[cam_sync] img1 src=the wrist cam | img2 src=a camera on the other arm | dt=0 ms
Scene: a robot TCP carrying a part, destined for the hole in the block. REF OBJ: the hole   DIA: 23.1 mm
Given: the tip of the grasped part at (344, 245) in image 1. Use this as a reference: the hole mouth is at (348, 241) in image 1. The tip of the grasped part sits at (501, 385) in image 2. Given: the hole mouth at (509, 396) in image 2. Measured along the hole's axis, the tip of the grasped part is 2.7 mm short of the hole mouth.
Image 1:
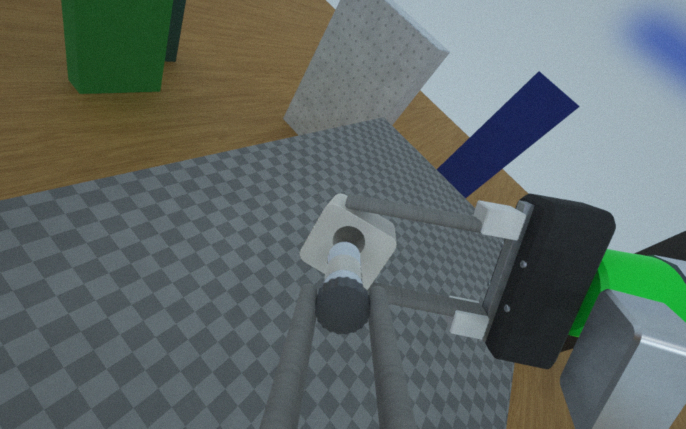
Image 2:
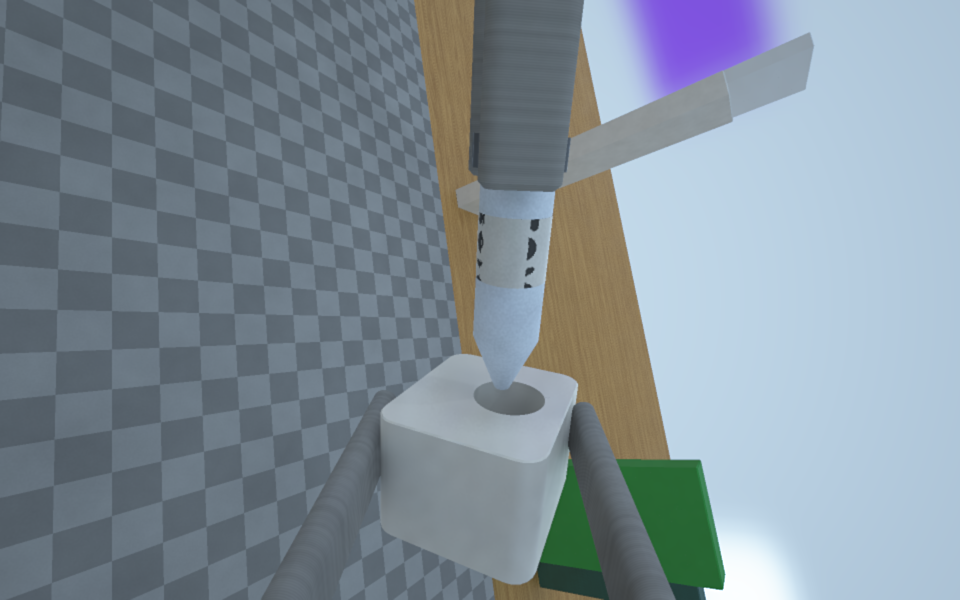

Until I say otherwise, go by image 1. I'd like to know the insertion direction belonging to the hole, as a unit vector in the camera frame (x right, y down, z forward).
[0.14, -0.25, 0.96]

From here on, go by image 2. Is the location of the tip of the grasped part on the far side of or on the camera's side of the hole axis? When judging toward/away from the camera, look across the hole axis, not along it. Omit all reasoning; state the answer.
Far side

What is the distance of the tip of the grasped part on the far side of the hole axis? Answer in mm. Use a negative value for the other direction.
2.0

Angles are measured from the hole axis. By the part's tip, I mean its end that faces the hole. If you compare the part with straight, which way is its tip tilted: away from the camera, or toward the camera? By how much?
Away from the camera, 7 degrees

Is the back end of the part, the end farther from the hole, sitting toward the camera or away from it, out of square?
Toward the camera

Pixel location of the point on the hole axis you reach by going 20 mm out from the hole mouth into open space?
(514, 338)

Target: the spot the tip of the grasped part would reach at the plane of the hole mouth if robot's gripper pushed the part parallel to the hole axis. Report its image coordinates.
(501, 392)

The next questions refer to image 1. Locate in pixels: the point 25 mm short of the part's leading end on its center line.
(344, 261)

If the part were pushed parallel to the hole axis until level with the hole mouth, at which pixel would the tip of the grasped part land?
(345, 244)

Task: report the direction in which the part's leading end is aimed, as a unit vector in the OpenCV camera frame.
[0.02, -0.28, 0.96]

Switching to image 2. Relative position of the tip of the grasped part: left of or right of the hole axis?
Left

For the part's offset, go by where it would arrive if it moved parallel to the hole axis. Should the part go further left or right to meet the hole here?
right

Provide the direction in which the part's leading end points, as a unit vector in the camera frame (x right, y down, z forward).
[-0.05, 0.93, 0.37]

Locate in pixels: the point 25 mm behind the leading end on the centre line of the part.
(507, 315)

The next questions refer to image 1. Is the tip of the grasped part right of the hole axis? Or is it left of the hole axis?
Left
